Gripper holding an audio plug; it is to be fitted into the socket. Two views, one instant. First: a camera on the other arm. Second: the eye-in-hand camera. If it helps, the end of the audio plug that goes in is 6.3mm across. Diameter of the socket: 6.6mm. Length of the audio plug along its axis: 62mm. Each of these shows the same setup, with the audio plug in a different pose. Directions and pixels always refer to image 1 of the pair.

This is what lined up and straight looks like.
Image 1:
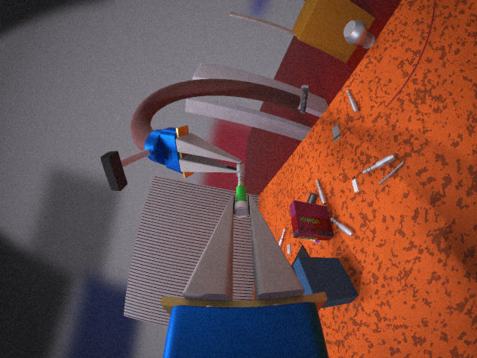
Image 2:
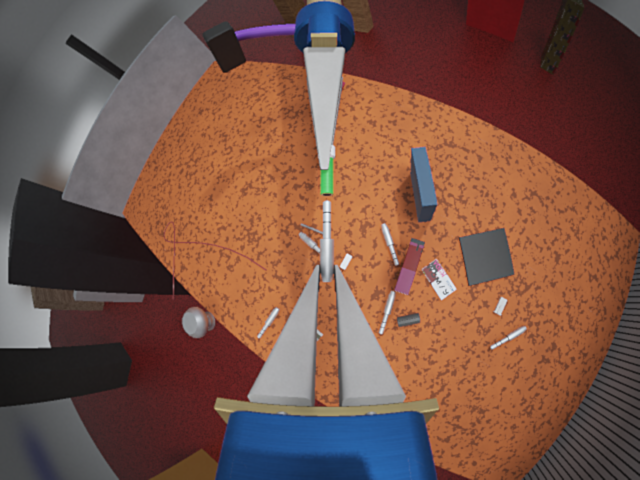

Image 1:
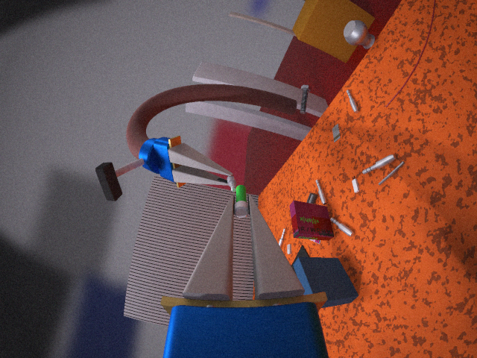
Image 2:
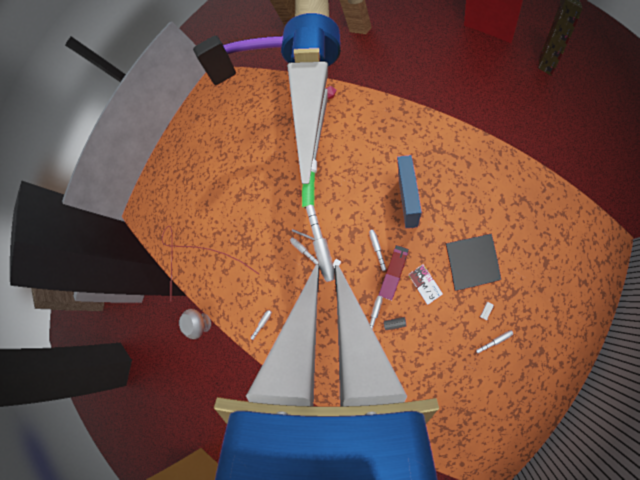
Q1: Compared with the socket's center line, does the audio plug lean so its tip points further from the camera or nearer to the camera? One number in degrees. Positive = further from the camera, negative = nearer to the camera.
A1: -15.9

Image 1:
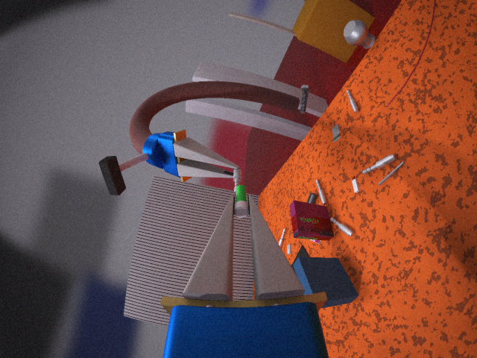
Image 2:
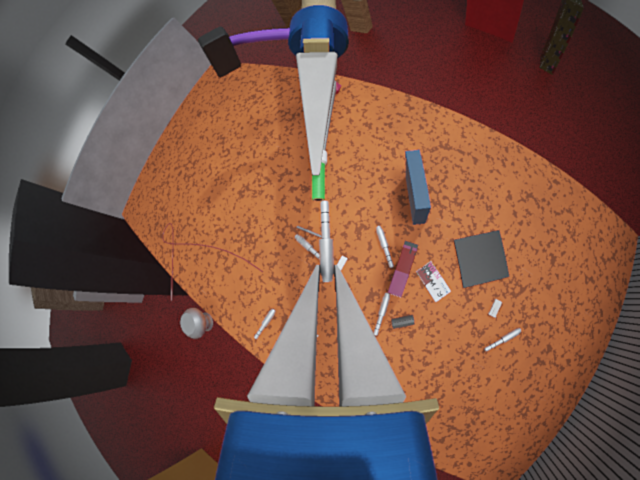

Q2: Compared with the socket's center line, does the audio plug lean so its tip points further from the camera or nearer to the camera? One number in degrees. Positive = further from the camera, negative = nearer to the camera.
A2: -2.1

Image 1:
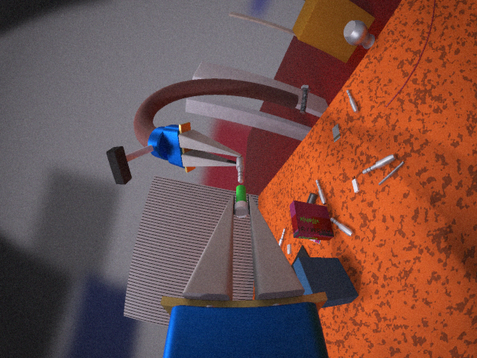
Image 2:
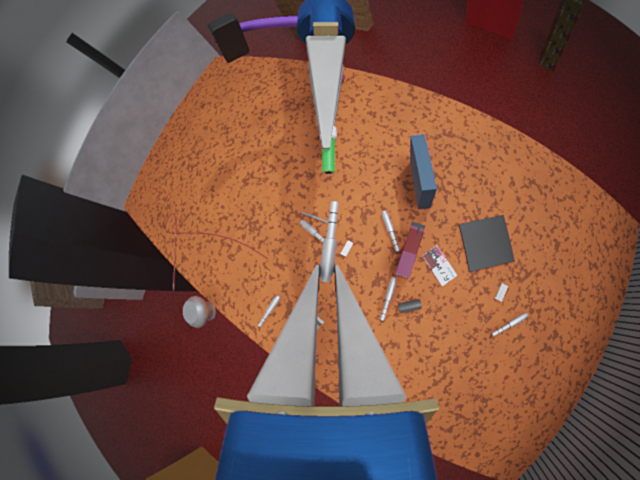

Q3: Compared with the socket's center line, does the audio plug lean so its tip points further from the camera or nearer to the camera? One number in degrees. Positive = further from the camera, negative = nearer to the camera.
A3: 6.8

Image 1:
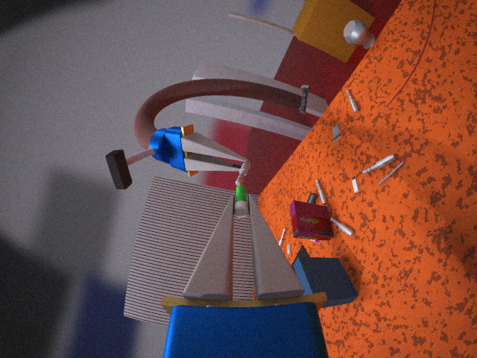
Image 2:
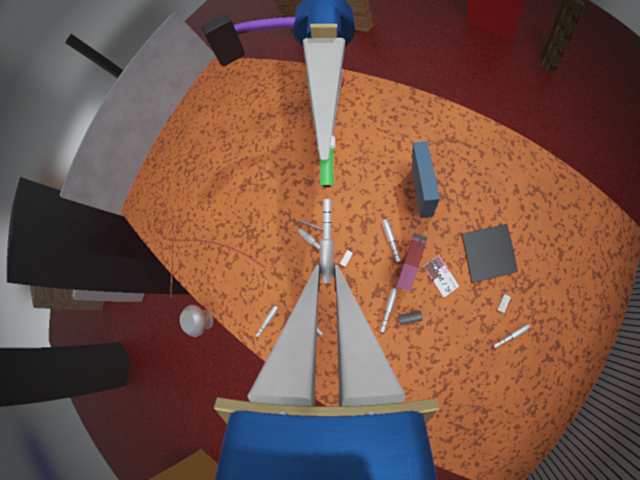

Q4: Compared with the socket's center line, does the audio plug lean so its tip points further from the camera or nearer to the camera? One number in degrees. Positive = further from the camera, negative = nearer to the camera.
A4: 0.4
